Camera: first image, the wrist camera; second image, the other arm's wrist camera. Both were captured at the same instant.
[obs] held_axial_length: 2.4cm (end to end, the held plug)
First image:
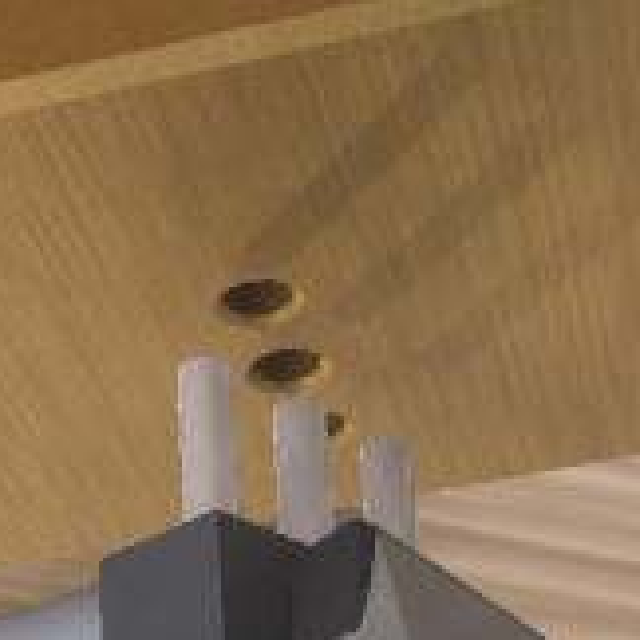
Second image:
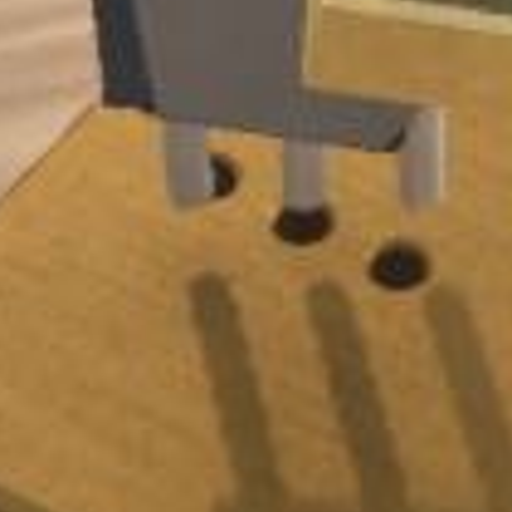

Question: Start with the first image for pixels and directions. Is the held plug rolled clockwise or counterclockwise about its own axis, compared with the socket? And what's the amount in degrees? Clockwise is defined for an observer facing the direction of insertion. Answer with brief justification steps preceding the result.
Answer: Across its leading end, its midline runs from (280, 419) to (316, 402)
Matched to the socket, that would run from (274, 414) to (322, 407)
So it's rolled about 30° counterclockwise
So: 30° counterclockwise

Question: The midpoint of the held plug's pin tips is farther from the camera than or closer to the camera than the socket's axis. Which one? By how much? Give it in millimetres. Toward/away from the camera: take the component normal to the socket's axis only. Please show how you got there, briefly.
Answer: The first image: leading end at (298, 410), socket at (287, 371)
The second image: leading end at (305, 194), socket at (301, 219)
Let g be the gap along the axis, d the offset away from the first image's camera, and s the offset to the right in the first image
s ≈ 0.4 mm
In the first image it looks 2.4 mm out along the axis: 0.86 g + 0.51 d = 2.4
In the second image it looks 0.3 mm across the axis (right is positive): -0.73 d - 0.69 s = 0.3
Solving: g = 3.3 mm, d = -0.8 mm
So: 0.8 mm closer

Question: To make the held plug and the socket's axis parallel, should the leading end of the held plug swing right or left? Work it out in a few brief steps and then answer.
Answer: Leading end at (298, 410)
10 mm back along its center line: (308, 566)
If it were straight, that would be at (314, 562)
The difference has a component of 5.8 px left
At about 17.52 px/mm, that's 5.8 / 17.52 = 0.3 mm
Its back end leans asin(0.3 / 10) = 2° that way, so its leading end points right
So: left

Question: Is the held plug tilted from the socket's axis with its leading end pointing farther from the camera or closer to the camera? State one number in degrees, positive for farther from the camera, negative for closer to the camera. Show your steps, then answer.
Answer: If it were straight, the held plug would be seen about 61° from end-on
It's seen about 64° from end-on
Its back end leans 64 - 61 = 3° farther from the camera, so its leading end points closer to the camera
So: -3

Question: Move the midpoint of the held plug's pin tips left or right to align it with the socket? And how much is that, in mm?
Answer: 0.4 mm left
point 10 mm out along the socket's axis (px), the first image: (303, 519)
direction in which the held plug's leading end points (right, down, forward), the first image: [-0.04, -0.93, 0.36]
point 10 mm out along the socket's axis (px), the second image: (298, 114)
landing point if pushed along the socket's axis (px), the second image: (306, 227)
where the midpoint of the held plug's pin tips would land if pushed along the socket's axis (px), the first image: (293, 364)

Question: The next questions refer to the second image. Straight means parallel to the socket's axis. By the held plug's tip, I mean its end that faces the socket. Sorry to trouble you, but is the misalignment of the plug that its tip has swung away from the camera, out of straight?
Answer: No

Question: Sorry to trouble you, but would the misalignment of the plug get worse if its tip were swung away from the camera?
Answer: No
